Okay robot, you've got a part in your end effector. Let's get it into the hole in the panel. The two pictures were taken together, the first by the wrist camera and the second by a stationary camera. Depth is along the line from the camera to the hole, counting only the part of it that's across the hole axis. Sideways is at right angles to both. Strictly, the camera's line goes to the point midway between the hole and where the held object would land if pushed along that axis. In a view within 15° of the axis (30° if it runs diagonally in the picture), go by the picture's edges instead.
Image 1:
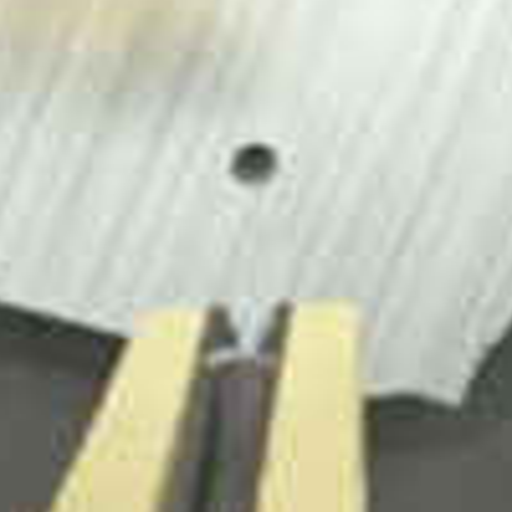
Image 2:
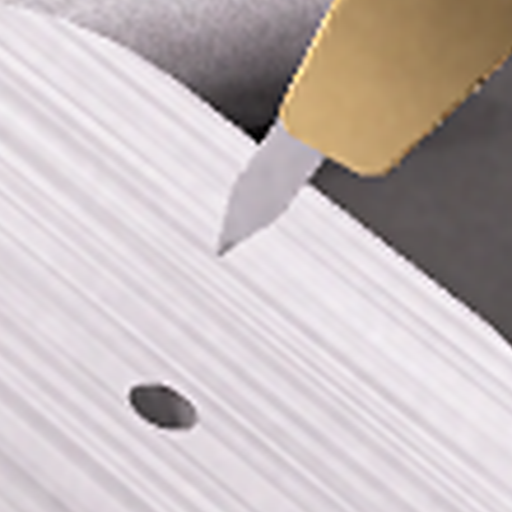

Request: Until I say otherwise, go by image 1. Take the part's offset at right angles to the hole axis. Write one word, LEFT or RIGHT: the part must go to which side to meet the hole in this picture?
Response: LEFT

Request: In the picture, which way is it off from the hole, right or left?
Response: right

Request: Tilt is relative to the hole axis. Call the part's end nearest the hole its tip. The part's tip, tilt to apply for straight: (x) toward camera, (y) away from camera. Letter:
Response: y

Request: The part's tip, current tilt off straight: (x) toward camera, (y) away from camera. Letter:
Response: x

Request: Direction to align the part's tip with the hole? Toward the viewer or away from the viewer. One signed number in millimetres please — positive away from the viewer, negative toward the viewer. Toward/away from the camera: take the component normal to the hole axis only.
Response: 1.4

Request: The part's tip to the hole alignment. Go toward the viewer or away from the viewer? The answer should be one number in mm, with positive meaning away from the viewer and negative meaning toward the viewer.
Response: 1.4

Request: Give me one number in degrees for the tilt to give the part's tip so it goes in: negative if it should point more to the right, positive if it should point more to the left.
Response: +13°

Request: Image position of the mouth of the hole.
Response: (254, 164)

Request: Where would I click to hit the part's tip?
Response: (275, 205)

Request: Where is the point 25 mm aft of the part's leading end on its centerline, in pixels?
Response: (247, 366)

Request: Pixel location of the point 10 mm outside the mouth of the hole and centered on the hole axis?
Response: (264, 207)

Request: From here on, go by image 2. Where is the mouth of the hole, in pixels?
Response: (163, 407)

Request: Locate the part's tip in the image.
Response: (219, 252)

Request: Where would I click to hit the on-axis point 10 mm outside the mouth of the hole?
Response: (218, 300)

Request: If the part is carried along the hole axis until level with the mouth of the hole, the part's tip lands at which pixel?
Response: (147, 391)

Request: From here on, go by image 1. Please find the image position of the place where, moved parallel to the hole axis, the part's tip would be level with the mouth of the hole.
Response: (262, 150)
